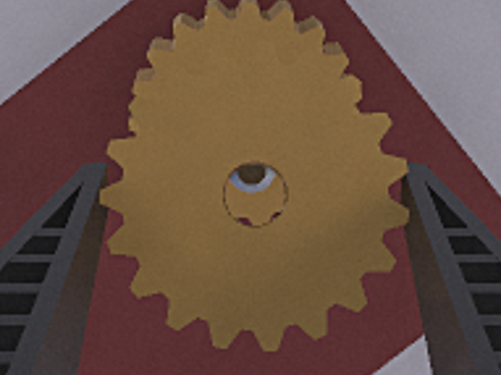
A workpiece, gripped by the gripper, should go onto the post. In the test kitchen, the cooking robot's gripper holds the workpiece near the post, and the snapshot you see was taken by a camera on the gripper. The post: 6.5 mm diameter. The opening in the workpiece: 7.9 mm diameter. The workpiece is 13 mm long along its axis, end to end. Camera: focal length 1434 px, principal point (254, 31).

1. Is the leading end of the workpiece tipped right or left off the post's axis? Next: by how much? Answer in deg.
1° right

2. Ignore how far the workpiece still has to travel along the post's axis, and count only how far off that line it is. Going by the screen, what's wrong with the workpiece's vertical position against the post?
It's low

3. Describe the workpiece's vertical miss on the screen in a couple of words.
Too far down

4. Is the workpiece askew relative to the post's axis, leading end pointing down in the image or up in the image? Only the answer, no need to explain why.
Down

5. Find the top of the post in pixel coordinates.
(251, 171)

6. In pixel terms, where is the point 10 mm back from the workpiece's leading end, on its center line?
(255, 194)

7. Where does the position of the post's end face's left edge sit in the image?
(237, 171)

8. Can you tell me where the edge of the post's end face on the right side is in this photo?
(266, 171)

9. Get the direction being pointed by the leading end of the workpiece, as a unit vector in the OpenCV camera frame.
[0.00, 0.12, 0.99]

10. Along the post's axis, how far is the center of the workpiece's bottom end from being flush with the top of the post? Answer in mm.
Hard to tell from nearly end-on: roughly 0 to 10 mm. A side view would settle it.

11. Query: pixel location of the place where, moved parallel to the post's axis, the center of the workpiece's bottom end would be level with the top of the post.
(253, 182)

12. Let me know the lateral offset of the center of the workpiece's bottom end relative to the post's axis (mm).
2
